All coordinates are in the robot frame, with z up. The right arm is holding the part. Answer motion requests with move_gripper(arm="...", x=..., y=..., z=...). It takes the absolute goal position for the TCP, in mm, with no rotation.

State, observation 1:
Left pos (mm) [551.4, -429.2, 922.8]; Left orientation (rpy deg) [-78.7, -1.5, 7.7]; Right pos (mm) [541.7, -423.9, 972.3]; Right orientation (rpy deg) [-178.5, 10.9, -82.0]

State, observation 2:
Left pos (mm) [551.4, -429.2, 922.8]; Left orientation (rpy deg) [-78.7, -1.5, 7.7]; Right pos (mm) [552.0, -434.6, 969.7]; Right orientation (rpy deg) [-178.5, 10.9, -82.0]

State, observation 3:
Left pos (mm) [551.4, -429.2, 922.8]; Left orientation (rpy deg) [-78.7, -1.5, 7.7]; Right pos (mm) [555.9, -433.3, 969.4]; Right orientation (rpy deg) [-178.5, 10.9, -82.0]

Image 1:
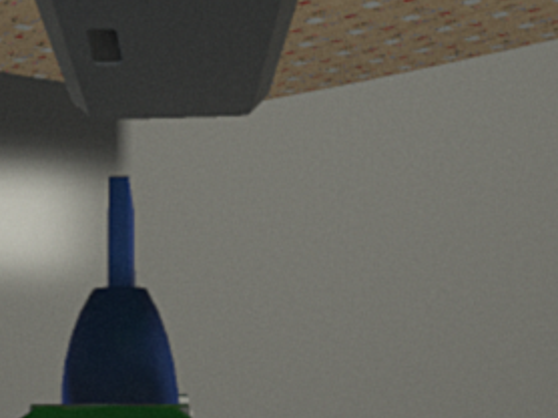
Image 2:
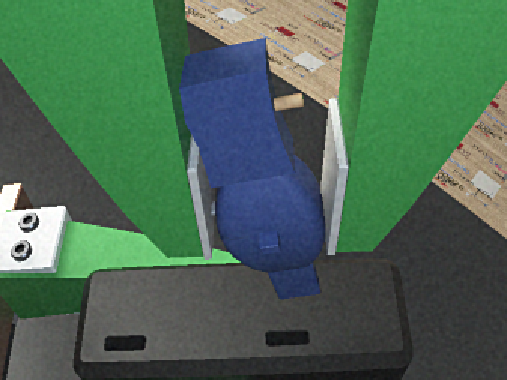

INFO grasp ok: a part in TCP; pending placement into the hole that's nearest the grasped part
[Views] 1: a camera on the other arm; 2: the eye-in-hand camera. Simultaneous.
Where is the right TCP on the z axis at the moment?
969.4
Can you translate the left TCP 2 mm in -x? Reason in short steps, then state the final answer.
Now at [551.4, -429.2, 922.8]
Move by [-2.0, 0.0, 0.0]
x: 551.4 - 2.0 = 549.4
y: -429.2 + 0.0 = -429.2
z: 922.8 + 0.0 = 922.8
=> move_gripper(arm="left", x=549.4, y=-429.2, z=922.8)
